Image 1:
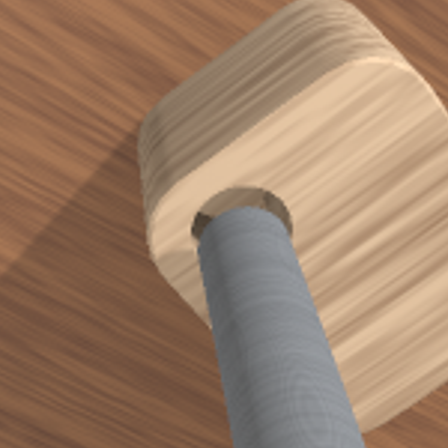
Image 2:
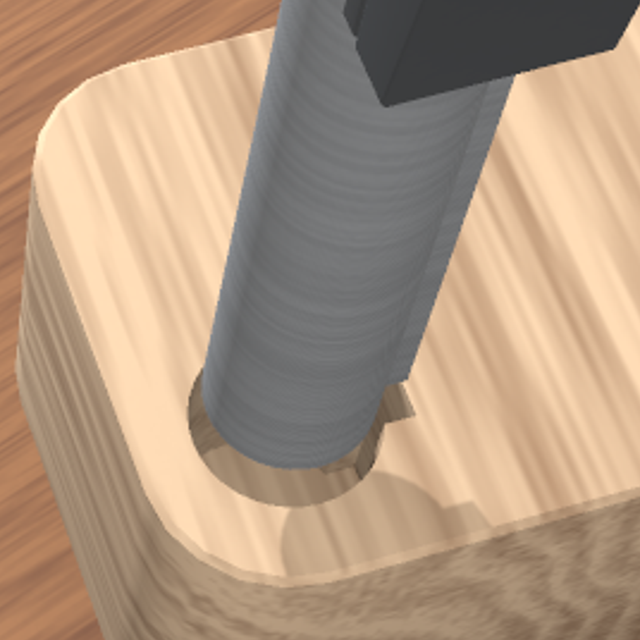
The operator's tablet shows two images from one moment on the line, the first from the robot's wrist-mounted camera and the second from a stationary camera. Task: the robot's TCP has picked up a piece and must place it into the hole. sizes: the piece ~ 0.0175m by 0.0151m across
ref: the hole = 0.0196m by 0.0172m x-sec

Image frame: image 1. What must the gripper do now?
It's lined up and straight, so push it straight in.
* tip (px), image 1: [243, 248]
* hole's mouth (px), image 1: [242, 232]
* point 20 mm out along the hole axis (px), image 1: [259, 294]
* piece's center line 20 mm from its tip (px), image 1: [262, 314]
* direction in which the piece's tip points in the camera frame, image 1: [0.00, -0.36, 0.93]
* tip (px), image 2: [289, 390]
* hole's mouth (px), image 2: [285, 417]
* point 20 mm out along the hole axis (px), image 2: [316, 308]
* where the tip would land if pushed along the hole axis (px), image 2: [281, 421]
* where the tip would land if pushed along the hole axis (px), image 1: [239, 231]
